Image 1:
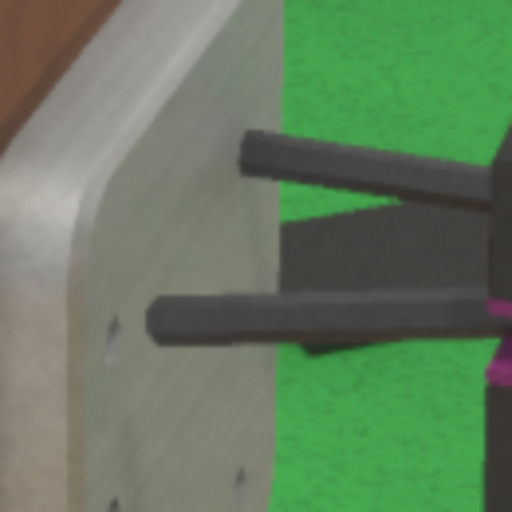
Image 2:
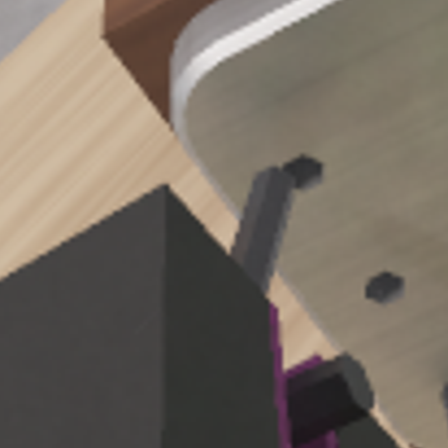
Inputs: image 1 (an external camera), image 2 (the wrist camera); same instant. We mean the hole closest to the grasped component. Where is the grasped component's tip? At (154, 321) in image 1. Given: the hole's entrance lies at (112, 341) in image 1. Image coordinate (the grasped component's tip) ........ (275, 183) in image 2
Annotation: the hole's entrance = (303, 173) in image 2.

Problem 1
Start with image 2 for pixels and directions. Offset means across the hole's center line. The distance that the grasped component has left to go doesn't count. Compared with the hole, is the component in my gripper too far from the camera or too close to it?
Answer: It's too close to the camera.
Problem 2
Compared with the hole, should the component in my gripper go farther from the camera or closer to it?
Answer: It should go farther from the camera.
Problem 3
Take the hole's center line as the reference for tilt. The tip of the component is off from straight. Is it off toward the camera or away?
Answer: away
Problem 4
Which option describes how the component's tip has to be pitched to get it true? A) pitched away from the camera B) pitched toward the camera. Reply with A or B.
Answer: B
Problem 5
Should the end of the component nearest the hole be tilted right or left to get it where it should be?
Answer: left
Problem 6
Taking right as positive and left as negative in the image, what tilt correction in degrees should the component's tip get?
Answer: -11°
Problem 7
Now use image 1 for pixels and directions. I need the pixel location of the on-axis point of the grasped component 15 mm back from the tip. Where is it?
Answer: (330, 317)
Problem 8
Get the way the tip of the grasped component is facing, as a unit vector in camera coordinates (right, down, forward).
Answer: [-0.96, -0.01, 0.27]
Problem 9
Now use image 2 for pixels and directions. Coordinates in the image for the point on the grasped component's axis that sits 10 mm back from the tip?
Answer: (257, 241)
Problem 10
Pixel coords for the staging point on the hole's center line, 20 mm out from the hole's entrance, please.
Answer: (322, 327)
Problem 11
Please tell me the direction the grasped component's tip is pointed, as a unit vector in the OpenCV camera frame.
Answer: [0.21, -0.30, 0.93]
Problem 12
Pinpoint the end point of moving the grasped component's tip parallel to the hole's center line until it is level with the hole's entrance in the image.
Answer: (272, 157)
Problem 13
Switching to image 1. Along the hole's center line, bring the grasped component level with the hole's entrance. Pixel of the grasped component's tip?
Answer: (107, 314)
